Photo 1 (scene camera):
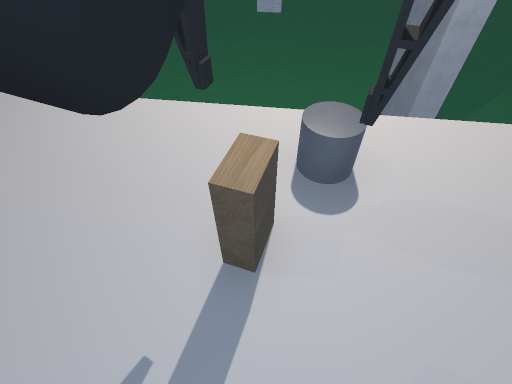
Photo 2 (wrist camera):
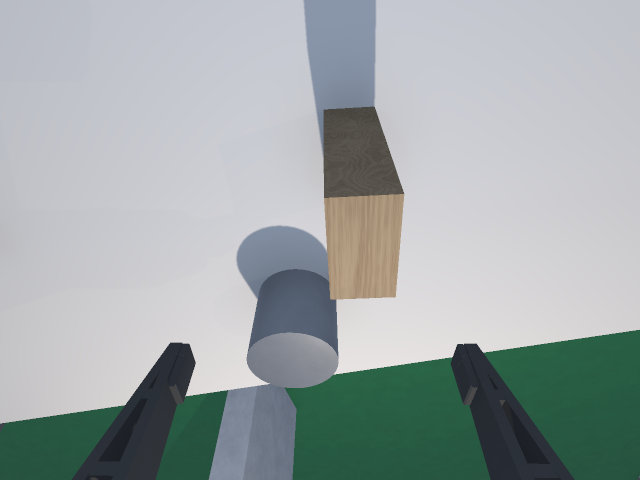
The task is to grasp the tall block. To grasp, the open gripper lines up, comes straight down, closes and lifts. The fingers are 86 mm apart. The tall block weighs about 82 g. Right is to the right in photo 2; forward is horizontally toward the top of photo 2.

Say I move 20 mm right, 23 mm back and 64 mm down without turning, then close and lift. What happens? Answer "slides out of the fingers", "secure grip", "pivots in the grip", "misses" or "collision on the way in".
misses

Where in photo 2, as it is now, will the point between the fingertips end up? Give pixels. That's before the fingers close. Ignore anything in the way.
[363, 274]

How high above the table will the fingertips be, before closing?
68 mm
